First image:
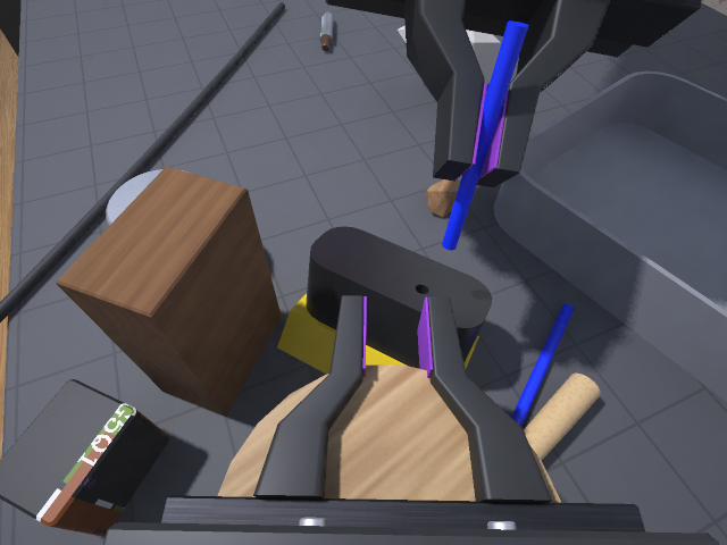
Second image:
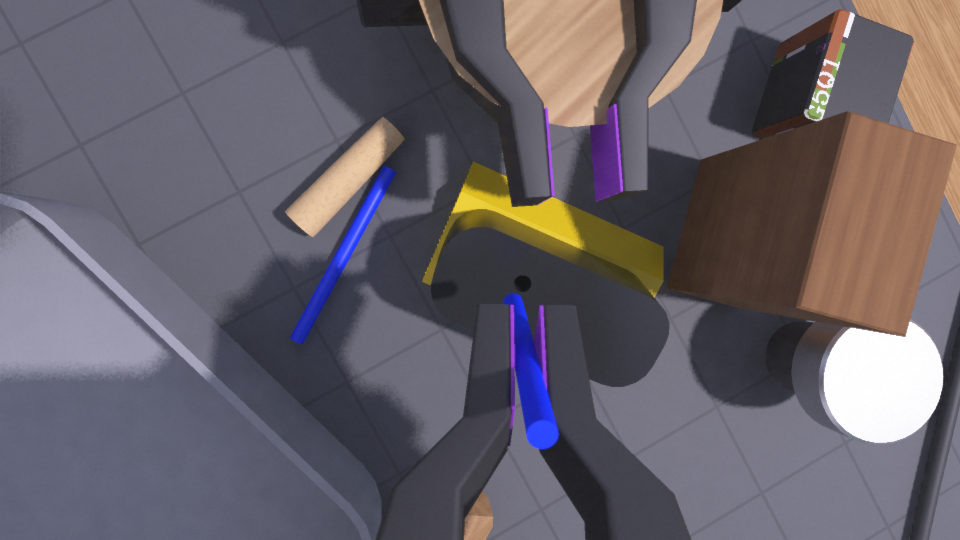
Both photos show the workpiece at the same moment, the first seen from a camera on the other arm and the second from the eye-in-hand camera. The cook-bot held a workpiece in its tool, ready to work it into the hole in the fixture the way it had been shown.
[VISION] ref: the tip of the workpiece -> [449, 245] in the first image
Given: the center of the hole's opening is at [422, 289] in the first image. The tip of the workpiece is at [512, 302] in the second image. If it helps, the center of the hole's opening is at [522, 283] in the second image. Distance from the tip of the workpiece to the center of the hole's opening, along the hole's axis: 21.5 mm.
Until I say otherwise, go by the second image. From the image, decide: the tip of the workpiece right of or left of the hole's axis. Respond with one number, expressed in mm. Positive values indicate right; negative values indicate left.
-3
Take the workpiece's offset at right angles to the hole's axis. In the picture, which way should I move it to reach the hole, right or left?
right
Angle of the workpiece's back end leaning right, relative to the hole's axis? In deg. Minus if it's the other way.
1.7
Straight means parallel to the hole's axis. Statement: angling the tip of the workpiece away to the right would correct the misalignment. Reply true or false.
true
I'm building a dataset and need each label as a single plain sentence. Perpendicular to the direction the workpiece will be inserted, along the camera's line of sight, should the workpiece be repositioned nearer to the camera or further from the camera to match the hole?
It should be repositioned further from the camera.
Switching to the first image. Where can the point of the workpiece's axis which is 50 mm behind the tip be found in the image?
[499, 83]
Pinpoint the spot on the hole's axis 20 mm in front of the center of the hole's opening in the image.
[436, 244]
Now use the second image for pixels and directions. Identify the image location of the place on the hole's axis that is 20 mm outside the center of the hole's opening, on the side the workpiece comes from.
[527, 307]
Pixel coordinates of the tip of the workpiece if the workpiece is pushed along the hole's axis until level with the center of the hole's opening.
[509, 277]
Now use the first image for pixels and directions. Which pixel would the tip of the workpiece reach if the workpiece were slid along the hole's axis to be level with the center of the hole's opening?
[432, 294]
